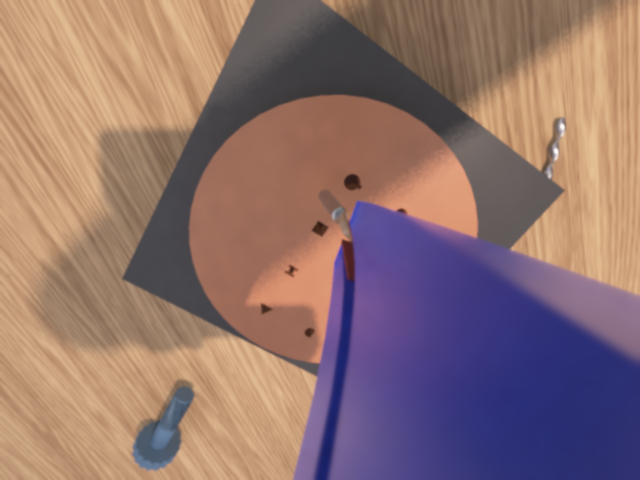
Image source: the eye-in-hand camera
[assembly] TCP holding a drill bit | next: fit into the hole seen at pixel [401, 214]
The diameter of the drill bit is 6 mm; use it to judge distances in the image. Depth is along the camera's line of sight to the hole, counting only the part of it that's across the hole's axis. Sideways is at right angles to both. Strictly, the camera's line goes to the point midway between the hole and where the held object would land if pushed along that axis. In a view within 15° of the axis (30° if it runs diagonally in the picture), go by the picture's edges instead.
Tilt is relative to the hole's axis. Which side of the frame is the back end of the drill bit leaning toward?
Right

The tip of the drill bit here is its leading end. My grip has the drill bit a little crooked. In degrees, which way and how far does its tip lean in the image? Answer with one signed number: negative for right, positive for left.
9°

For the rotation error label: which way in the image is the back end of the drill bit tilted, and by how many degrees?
Right, 9°

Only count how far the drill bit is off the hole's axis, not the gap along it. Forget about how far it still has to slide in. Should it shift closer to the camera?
No

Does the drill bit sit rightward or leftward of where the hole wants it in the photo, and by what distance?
Leftward, 28.3 mm

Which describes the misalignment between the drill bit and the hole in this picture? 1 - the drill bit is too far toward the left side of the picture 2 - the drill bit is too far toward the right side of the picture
1

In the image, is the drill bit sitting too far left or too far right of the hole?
Left

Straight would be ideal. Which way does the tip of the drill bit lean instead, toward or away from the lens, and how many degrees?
Toward the lens, 6°

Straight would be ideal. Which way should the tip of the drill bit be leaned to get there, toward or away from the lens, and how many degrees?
Away from the lens, 6°
